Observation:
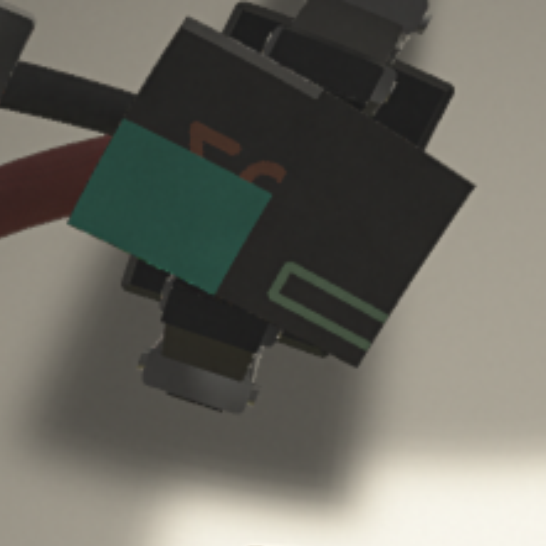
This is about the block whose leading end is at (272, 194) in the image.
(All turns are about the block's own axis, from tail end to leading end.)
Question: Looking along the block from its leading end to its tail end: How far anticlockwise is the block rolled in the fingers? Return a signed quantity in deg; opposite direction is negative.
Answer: -8.6
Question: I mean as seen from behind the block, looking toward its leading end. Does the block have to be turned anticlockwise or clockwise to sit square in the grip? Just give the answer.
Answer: clockwise
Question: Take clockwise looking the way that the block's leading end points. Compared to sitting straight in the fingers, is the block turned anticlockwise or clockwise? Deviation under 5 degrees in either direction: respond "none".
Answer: anticlockwise
